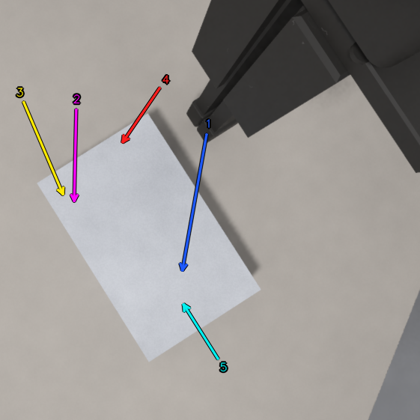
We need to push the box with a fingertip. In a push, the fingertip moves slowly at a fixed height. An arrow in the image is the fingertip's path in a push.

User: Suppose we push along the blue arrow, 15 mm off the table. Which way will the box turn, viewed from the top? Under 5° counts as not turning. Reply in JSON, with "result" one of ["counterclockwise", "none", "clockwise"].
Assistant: {"result": "clockwise"}
